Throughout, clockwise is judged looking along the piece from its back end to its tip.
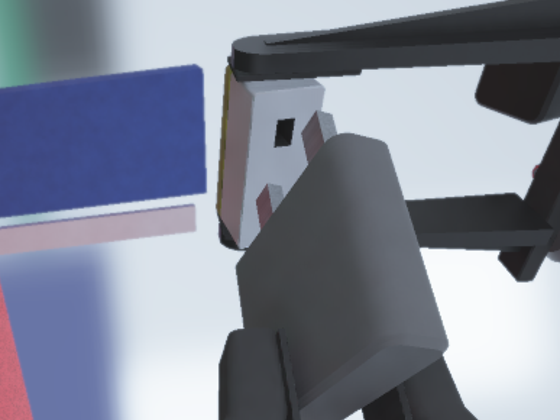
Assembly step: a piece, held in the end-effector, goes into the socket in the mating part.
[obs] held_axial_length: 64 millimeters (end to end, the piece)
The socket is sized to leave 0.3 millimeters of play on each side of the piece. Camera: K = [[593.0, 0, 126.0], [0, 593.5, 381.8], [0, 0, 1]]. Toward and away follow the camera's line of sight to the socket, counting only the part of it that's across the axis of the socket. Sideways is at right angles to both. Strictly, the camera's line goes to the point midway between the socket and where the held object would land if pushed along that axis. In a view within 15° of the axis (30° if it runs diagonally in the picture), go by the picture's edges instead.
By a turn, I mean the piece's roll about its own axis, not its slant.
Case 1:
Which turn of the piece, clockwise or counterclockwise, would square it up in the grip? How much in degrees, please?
15.6° counterclockwise
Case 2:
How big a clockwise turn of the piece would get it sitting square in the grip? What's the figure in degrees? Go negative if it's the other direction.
-15.6
